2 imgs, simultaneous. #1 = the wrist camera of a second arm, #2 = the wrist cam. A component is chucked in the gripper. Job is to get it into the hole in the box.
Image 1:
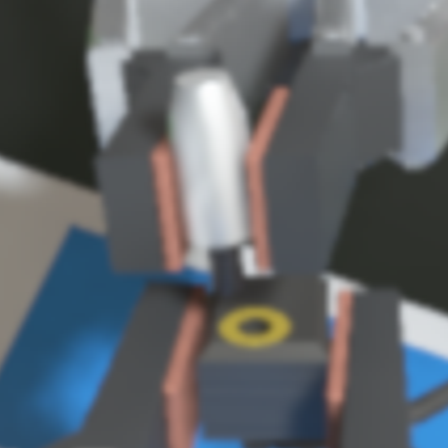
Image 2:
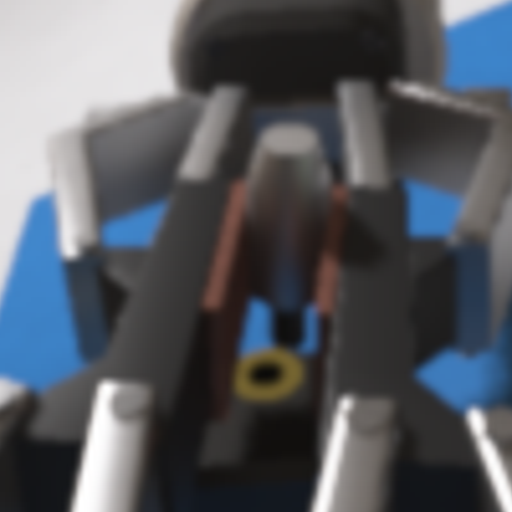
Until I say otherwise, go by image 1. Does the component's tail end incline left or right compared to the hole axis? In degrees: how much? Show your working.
Tip at (229, 290)
30 mm back along its center line: (206, 115)
If it were straight, that would be at (223, 114)
The difference has a component of 17.1 px left
At about 6.76 px/mm, that's 17.1 / 6.76 = 2.5 mm
Its tail end leans asin(2.5 / 30) = 5° that way, so its tip points right
Answer: left, 5°
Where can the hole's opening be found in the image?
(255, 326)
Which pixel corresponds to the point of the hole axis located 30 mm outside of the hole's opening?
(250, 155)
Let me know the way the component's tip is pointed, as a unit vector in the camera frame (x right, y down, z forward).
[0.08, 0.91, 0.40]
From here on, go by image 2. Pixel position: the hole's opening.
(265, 374)
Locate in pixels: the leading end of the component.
(288, 342)
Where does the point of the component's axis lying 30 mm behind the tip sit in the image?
(289, 175)
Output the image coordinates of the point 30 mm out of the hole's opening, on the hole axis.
(247, 213)
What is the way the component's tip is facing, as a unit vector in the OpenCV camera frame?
[-0.01, 0.87, 0.50]
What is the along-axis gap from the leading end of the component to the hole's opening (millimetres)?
6.3 mm
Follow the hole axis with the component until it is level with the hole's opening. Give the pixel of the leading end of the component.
(291, 374)
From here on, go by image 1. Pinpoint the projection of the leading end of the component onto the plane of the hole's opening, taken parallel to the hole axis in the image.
(231, 324)
